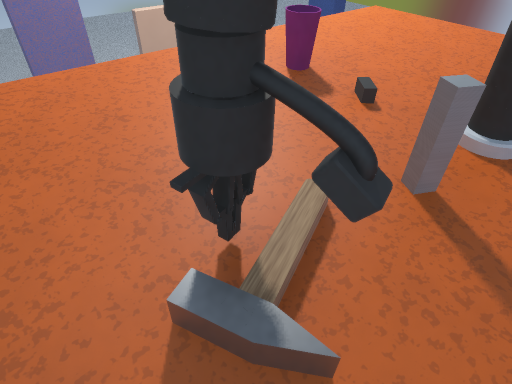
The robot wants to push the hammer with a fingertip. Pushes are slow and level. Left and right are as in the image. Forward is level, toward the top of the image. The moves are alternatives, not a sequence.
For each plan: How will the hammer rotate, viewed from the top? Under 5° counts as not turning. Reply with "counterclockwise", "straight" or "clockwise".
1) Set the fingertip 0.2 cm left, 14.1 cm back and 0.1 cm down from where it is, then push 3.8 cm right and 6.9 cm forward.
counterclockwise
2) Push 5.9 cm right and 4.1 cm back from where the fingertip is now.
clockwise
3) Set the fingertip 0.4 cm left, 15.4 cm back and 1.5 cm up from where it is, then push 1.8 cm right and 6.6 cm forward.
straight
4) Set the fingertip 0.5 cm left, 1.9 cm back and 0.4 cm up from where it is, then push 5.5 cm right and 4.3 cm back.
clockwise
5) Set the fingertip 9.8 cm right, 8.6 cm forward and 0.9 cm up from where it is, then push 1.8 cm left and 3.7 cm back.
straight
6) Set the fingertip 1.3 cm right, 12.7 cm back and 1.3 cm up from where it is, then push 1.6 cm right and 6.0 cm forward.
counterclockwise
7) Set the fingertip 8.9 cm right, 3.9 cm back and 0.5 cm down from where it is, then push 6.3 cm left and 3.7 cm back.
counterclockwise
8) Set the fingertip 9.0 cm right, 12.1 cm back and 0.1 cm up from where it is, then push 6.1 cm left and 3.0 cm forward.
clockwise
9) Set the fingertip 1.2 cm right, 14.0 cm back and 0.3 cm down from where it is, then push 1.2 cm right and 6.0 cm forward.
counterclockwise
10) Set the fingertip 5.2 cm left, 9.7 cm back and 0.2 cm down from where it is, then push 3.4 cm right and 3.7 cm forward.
clockwise
